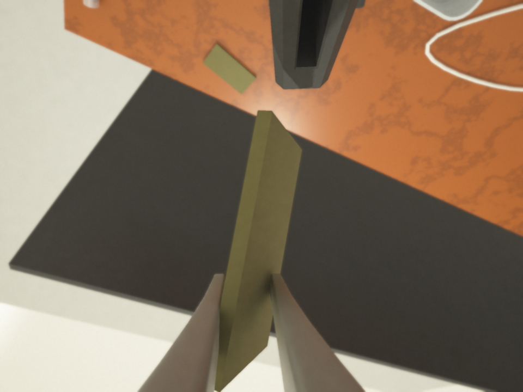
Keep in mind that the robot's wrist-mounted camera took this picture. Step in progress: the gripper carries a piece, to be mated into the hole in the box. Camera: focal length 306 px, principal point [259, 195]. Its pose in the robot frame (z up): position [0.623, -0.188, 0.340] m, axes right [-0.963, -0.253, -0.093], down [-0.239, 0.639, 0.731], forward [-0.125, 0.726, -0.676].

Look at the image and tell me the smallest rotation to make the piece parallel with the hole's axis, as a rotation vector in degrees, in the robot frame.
[-4, -9, 7]
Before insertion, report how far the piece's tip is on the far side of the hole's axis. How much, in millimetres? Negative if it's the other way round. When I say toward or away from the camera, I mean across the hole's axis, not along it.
20
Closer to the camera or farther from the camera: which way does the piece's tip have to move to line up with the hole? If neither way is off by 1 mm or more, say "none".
Closer
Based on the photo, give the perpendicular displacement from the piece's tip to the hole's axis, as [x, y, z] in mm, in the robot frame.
[-1.2, -15.9, 13.8]
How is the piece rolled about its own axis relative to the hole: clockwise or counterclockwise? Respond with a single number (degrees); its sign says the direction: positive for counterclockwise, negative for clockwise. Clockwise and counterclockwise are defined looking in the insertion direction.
16
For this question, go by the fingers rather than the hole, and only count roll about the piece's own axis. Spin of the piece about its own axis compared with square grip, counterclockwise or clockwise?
Counterclockwise
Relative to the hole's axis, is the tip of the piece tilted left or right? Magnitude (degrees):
10° right
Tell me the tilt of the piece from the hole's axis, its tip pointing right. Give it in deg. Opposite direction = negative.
10
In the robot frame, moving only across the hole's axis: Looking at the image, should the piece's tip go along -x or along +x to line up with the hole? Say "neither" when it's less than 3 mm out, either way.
neither
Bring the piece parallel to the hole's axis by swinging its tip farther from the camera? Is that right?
No
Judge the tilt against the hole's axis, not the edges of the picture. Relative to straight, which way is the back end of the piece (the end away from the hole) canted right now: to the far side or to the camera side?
Camera side
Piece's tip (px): [283, 132]
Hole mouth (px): [311, 36]
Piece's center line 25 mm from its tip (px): [266, 228]
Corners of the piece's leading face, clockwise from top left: [257, 109], [272, 110], [302, 149], [291, 148]
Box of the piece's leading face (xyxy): [257, 109, 302, 149]
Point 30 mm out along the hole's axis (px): [313, 195]
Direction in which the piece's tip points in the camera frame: [0.18, -0.98, 0.08]
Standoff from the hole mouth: 14 mm
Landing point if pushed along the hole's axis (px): [283, 77]
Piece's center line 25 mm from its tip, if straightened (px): [284, 229]
